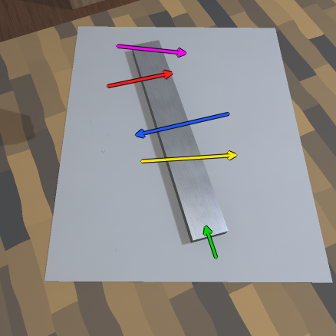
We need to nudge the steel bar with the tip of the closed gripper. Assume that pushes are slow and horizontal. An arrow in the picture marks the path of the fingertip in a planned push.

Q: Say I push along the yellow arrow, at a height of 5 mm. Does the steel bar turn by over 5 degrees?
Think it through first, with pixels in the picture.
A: The push goes from (142, 161) to (235, 155).
In the picture, it goes mostly right.
The center of mass is at (172, 128).
The push's line passes below the center of mass.
Pushing right, below the center of mass, turns it counterclockwise.
Answer: Yes
